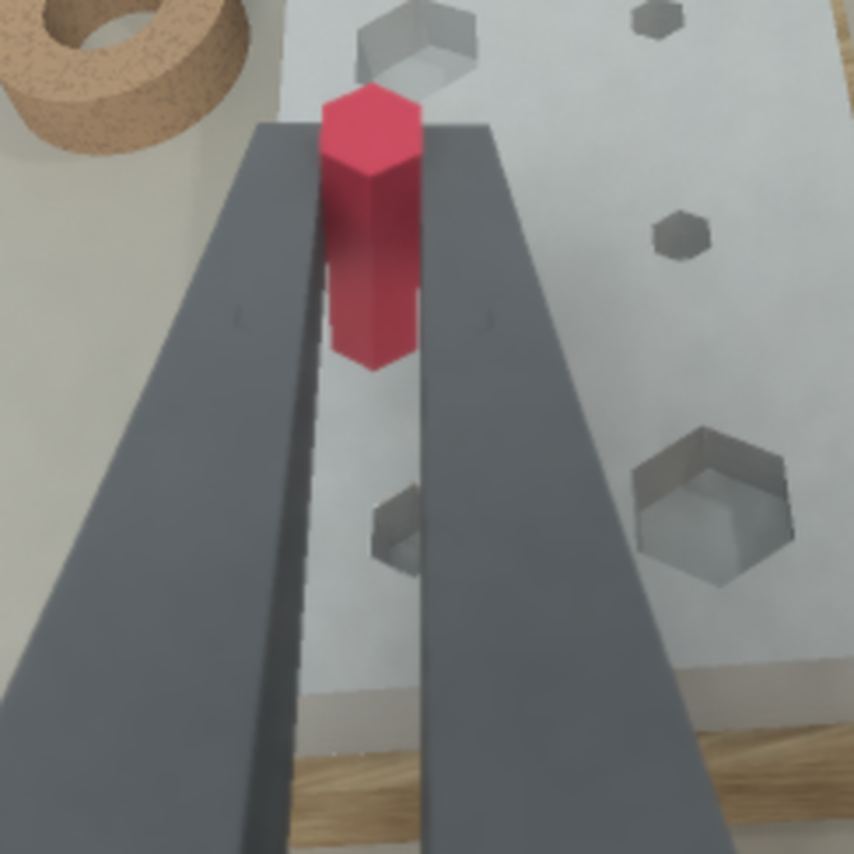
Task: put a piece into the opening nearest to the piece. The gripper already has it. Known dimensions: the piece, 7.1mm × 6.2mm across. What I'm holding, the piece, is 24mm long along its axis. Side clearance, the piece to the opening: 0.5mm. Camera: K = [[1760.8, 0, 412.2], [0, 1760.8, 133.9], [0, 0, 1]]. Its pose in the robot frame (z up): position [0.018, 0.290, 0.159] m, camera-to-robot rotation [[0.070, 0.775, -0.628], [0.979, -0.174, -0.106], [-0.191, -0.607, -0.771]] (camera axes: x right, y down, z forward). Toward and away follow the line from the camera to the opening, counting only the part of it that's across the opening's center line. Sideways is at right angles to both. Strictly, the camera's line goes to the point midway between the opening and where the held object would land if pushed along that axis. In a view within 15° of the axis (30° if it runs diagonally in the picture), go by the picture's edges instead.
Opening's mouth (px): [414, 528]
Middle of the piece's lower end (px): [374, 328]
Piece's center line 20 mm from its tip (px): [372, 167]
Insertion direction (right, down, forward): [0.19, 0.61, 0.77]
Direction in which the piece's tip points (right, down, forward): [-0.01, 0.59, 0.80]
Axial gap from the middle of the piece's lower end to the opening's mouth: 23.9 mm
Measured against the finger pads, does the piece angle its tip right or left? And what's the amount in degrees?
0°
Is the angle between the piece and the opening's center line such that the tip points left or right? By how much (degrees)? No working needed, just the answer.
Left, 10°
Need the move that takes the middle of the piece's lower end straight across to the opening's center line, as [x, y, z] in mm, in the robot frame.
[4.1, -2.0, 0.0]
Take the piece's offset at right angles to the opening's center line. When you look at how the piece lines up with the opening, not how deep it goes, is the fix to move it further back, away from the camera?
No
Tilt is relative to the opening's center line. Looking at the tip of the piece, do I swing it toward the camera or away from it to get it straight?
Toward
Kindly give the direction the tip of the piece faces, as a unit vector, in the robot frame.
[-0.04, -0.20, -0.98]
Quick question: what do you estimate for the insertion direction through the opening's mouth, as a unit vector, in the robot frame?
[0.00, 0.00, -1.00]
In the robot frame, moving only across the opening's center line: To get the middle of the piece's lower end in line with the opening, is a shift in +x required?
Yes
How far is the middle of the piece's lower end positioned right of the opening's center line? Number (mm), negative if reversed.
+3.1
